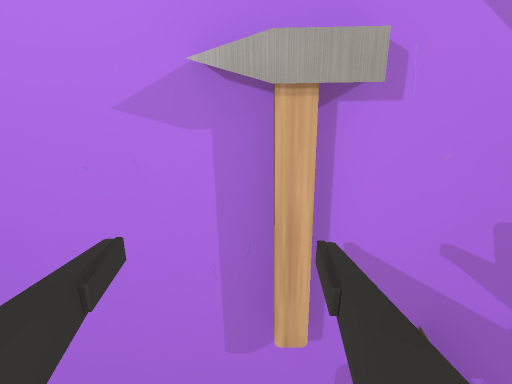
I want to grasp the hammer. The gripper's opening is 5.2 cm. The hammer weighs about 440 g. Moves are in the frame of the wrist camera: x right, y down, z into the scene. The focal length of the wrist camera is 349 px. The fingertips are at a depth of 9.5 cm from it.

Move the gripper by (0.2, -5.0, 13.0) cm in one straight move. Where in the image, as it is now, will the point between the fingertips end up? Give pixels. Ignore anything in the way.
(243, 139)

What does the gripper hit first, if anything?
The hammer

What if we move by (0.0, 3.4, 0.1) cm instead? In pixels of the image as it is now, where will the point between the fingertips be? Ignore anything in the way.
(220, 372)

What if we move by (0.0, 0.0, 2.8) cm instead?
(228, 236)
